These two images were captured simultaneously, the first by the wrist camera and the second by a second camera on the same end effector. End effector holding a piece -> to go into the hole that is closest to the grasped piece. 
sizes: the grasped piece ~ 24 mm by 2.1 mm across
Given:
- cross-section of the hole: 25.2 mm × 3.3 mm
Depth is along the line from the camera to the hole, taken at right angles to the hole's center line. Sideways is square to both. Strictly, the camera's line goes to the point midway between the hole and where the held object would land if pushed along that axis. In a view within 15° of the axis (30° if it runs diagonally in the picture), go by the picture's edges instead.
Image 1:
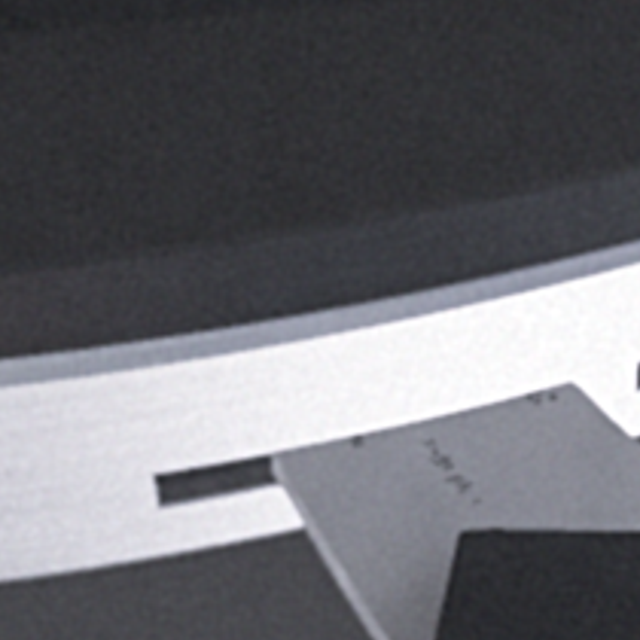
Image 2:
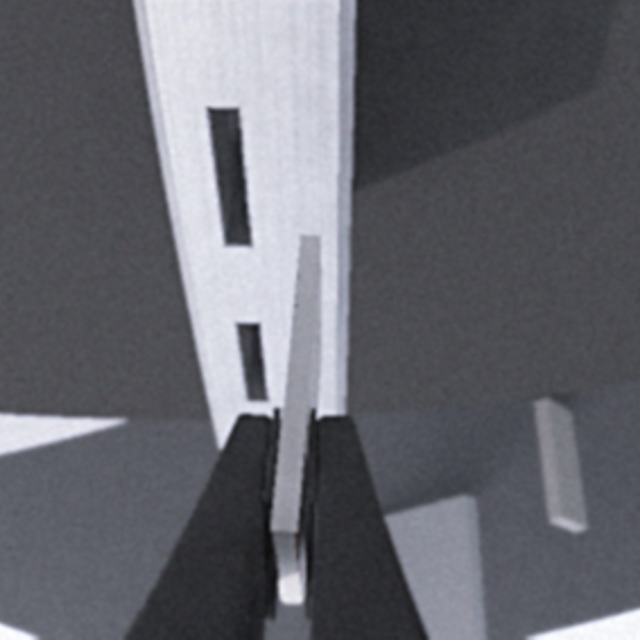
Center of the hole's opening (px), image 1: (307, 462)
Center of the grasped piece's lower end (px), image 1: (427, 425)
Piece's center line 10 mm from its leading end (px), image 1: (489, 501)
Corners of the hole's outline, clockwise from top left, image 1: (155, 475), (448, 414), (449, 444), (159, 507)
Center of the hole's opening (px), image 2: (231, 183)
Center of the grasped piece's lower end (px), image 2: (312, 296)
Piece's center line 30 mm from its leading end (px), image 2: (290, 553)
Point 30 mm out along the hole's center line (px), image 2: (208, 423)
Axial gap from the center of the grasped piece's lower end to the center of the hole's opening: 11.2 mm
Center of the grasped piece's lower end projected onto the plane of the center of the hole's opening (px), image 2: (314, 216)
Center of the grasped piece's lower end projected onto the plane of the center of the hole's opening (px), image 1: (370, 357)

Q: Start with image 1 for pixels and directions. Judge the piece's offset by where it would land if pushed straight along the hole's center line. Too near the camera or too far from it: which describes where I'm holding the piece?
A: Too near the camera.

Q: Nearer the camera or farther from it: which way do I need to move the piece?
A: Farther from it.

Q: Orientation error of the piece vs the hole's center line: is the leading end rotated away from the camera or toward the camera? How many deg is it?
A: Toward, 2 degrees

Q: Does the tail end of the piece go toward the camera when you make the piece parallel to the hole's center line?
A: Yes

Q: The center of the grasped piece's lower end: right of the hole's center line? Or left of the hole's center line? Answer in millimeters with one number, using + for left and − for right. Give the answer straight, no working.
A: -9.4

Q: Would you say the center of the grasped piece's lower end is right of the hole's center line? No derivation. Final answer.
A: Yes

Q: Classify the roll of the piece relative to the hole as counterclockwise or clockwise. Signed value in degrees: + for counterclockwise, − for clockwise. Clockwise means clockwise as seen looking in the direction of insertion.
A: 0

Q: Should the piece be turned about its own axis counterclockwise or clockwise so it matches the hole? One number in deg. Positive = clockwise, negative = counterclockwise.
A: 0

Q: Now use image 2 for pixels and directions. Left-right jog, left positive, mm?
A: 9.6 mm

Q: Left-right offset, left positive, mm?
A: -9.6 mm
